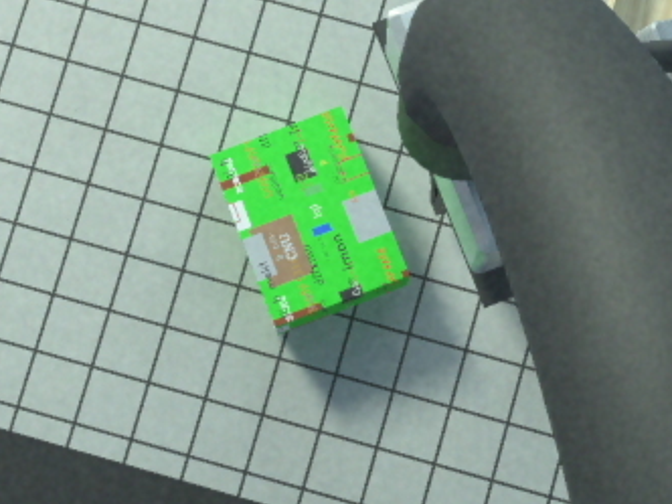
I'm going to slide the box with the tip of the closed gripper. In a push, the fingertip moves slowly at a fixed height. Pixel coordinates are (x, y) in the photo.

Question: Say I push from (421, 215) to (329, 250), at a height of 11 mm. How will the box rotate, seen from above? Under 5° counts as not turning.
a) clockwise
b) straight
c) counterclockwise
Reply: a
